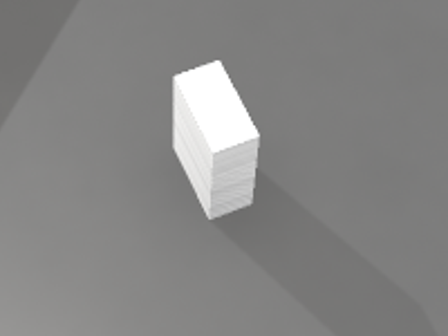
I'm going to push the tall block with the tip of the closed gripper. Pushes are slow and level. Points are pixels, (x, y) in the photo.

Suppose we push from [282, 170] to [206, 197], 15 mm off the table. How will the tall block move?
It slides, and turns clockwise by about 50° (seen from above).
